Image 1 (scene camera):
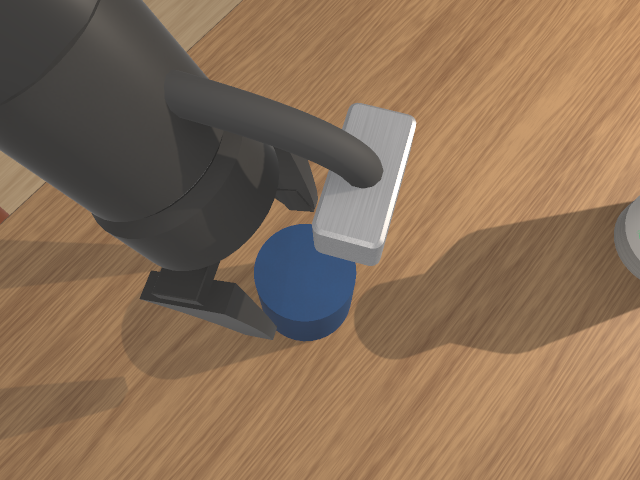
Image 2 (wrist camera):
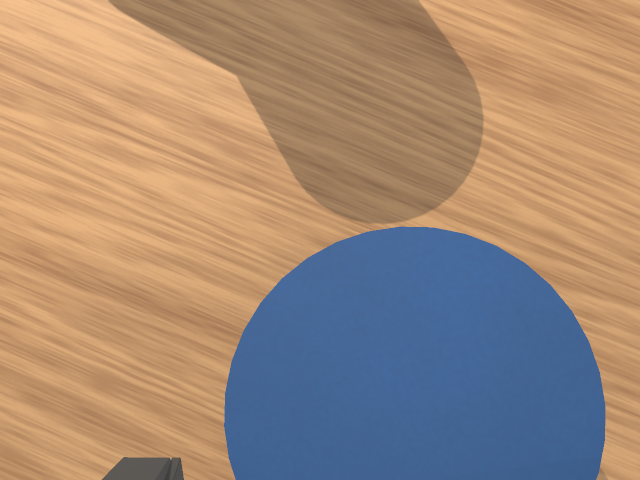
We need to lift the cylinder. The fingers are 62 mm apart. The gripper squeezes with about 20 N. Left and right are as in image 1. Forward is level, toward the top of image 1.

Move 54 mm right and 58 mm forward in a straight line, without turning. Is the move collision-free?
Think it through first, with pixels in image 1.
Path of the gripper's tip: (283, 265) to (387, 163)
Height above the table: 47 mm to 47 mm
After 9 mm, a finger hits the cylinder at (273, 310).
Answer: No.
